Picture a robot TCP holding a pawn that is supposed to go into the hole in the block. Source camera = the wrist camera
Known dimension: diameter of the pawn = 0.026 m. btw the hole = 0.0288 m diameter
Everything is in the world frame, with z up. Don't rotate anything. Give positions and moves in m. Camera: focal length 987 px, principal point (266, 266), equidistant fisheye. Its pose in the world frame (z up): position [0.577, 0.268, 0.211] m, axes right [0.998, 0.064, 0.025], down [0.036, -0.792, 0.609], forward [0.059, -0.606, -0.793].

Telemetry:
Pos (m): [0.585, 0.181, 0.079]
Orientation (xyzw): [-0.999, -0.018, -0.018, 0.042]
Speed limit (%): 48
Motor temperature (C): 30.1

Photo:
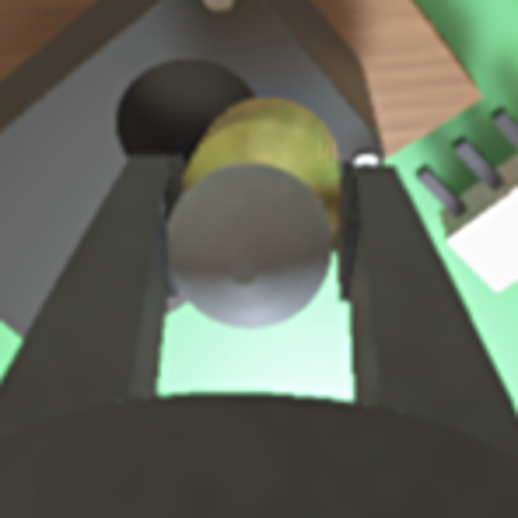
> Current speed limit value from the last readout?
48%
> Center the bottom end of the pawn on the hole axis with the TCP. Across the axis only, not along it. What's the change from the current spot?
[-0.015, 0.003, 0.000]
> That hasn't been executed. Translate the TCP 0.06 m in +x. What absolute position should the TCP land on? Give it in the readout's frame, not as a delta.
[0.645, 0.181, 0.079]
